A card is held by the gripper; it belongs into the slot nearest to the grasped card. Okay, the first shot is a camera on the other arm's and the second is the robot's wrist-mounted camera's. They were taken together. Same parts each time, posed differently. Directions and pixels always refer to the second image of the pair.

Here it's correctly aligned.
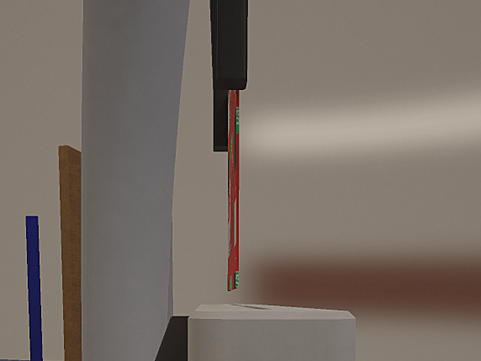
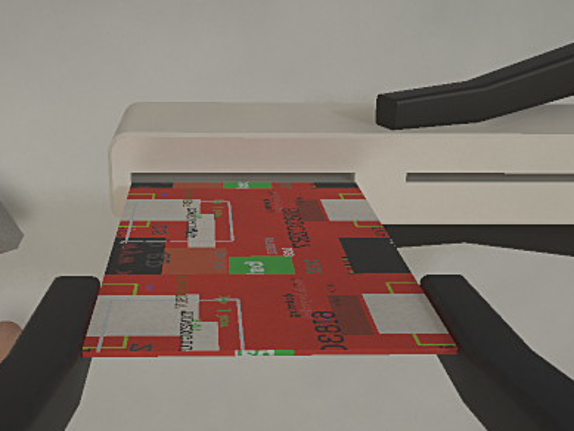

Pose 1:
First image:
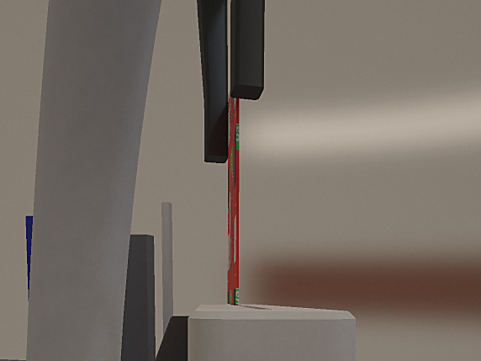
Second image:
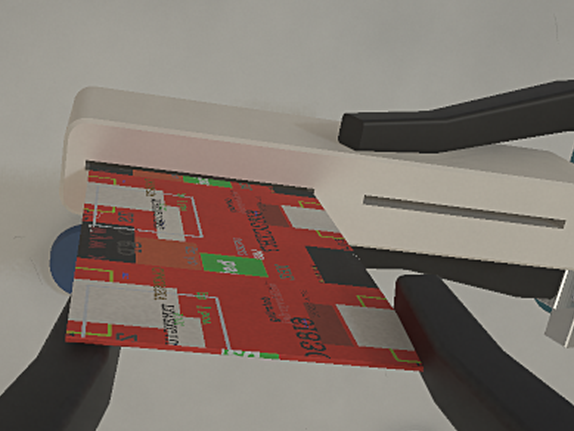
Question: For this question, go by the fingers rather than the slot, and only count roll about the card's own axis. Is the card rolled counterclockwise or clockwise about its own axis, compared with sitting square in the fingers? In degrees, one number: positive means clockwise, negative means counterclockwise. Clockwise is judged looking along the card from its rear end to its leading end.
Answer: +9
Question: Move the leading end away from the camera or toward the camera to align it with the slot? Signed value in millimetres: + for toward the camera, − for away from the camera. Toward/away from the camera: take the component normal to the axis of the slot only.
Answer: 0
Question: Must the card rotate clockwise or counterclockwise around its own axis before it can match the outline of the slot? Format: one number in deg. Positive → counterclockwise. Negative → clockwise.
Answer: 0
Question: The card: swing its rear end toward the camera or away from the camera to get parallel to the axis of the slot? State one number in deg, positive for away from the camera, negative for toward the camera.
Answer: 0
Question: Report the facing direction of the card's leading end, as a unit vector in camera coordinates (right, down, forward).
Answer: [-0.14, -0.37, 0.92]
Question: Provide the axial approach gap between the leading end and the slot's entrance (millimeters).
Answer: 0 mm

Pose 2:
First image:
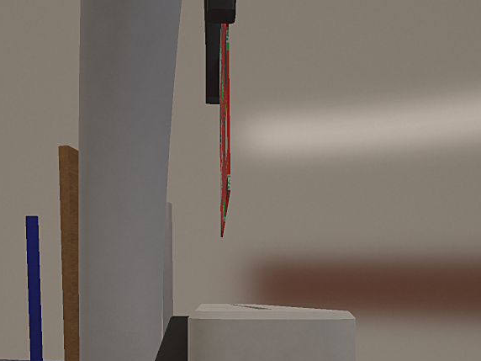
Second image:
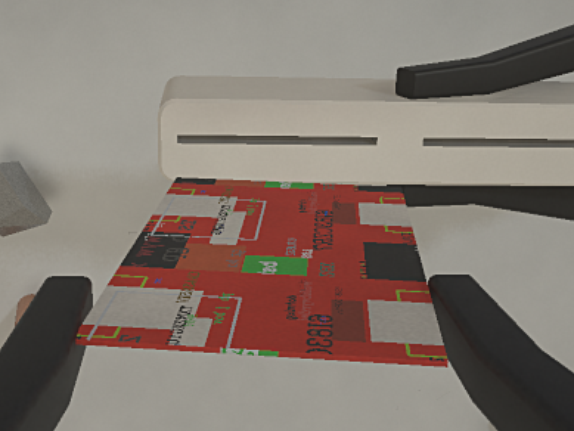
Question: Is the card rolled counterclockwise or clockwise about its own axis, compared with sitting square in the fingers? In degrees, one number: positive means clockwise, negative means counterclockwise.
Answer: 0
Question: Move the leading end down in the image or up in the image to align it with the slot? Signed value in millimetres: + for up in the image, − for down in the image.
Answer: +3
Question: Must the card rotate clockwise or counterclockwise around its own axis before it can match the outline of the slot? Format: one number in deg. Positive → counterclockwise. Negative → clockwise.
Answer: 0
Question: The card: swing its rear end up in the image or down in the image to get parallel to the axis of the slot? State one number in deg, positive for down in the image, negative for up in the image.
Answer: 0
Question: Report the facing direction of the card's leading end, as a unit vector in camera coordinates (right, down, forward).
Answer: [0.10, -0.36, 0.93]
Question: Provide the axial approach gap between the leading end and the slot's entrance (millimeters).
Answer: 33 mm
